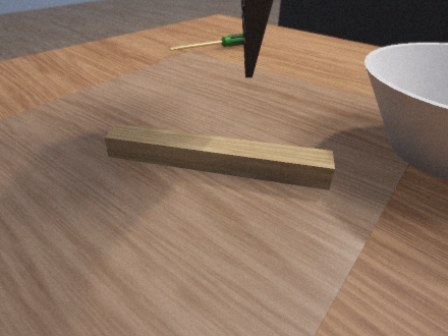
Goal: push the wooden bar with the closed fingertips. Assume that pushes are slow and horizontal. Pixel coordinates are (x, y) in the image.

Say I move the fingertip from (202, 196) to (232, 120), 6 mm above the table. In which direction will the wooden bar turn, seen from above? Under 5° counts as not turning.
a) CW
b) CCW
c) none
b
